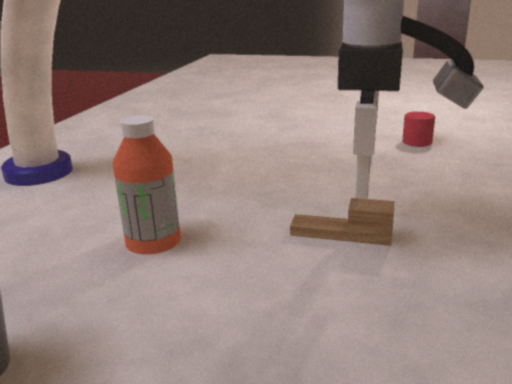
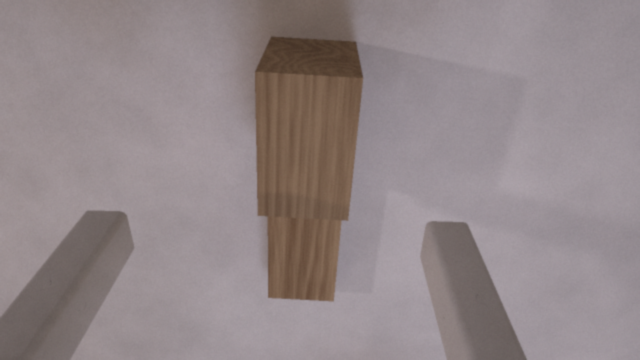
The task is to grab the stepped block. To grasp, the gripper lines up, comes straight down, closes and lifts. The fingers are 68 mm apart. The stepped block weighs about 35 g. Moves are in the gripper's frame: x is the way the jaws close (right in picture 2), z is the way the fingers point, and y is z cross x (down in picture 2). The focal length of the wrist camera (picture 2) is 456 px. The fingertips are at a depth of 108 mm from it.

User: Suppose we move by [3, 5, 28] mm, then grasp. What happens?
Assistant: It's held firmly, and lifts cleanly.
